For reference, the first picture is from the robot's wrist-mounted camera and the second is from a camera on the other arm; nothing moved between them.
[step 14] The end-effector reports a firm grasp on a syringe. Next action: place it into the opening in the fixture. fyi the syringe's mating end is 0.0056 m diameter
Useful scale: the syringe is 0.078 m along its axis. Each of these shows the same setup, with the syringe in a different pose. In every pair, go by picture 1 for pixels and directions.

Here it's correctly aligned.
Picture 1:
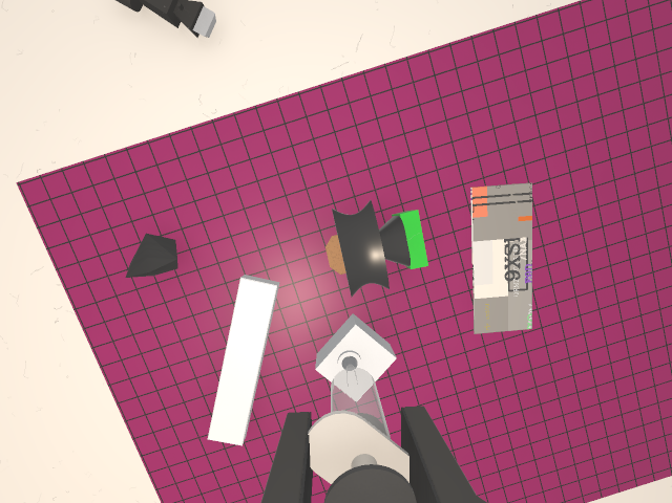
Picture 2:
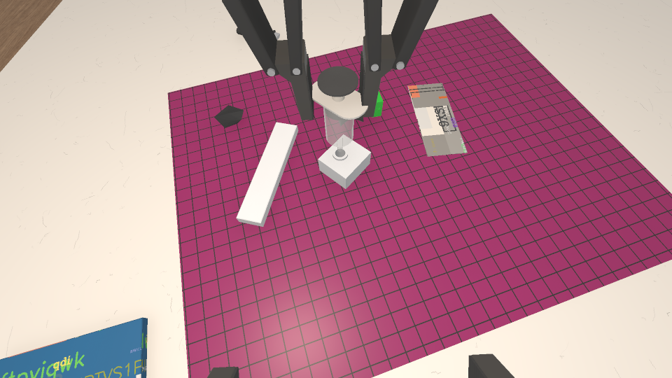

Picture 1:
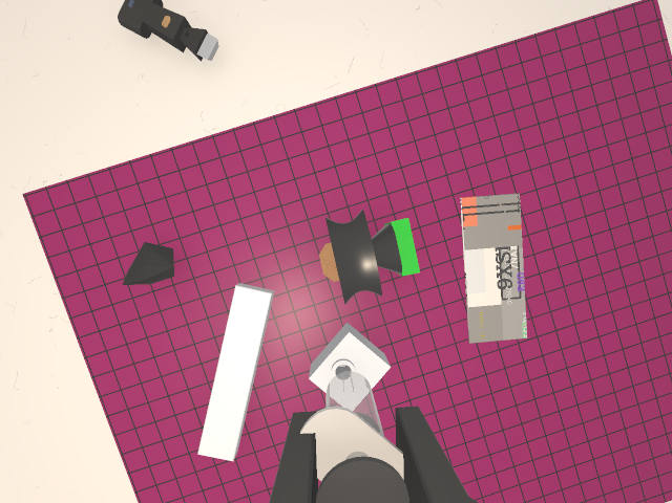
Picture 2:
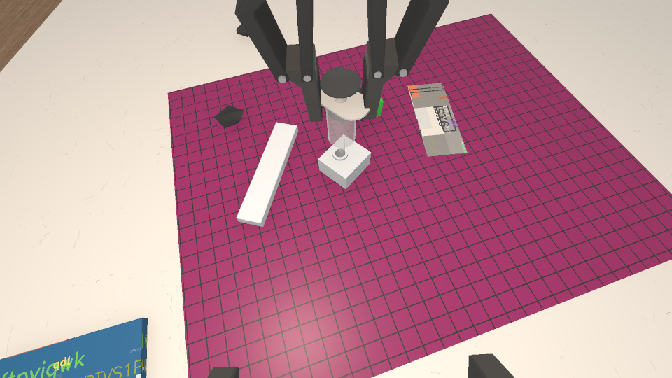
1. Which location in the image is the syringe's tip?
[346, 374]
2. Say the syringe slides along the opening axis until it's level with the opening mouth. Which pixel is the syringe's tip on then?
[346, 371]
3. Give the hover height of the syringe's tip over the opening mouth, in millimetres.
3.1
